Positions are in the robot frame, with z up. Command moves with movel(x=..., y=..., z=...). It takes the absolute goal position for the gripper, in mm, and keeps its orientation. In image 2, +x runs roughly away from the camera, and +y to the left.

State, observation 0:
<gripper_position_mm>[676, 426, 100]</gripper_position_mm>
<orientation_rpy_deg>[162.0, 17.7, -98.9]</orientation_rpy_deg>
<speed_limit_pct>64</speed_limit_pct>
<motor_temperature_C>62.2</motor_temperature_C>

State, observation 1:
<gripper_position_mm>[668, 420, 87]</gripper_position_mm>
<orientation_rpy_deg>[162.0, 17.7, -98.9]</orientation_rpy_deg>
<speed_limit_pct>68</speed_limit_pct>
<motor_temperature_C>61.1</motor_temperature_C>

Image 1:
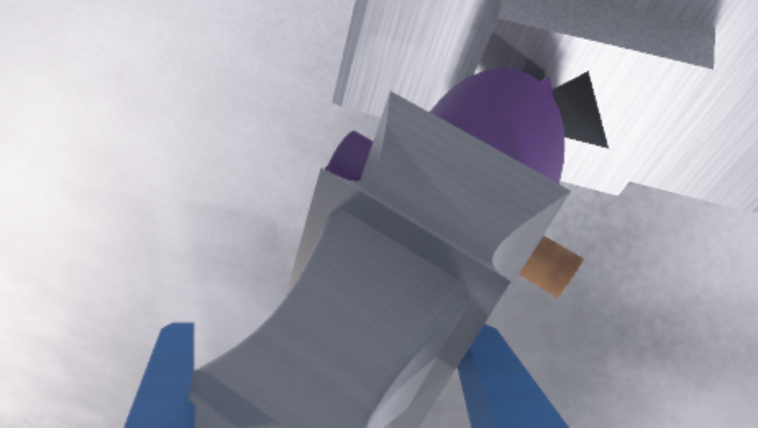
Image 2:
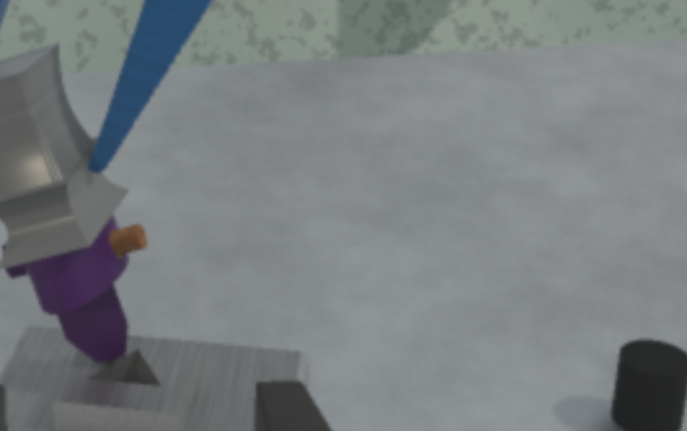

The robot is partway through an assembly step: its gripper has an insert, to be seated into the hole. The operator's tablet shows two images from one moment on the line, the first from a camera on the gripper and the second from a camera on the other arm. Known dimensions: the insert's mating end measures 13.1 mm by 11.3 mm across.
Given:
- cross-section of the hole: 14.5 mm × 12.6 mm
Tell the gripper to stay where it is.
movel(x=668, y=420, z=87)

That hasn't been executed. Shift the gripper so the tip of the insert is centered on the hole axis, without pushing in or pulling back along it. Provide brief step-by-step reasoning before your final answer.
Now at [668, 420, 87]
Move by [-4, -3, 0]
x: 668 - 4 = 664
y: 420 - 3 = 417
z: 87 + 0 = 87
Answer: movel(x=664, y=417, z=87)
